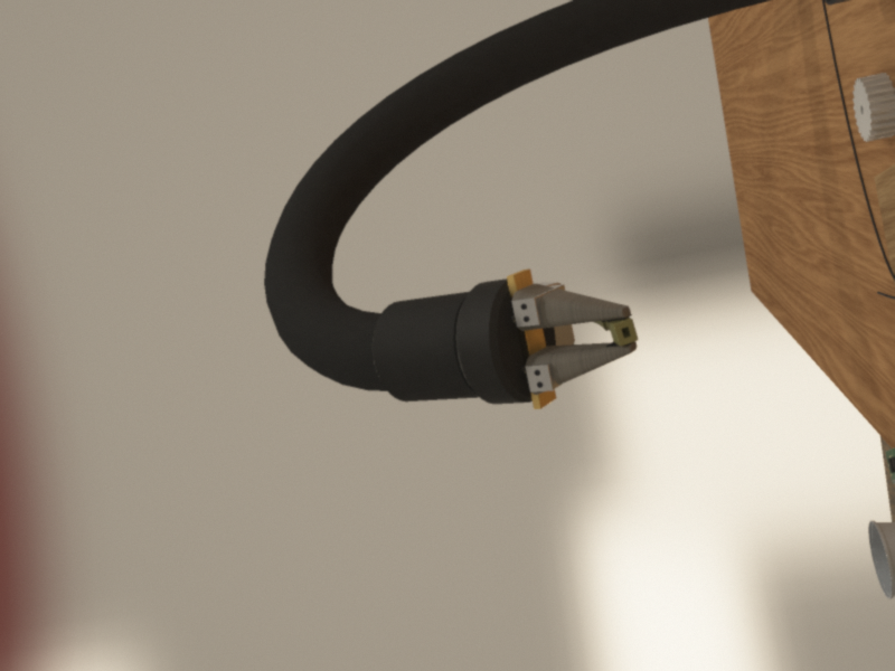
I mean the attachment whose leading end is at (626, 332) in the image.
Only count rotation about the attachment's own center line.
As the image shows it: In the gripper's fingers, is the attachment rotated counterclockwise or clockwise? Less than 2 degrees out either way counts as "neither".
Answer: Counterclockwise
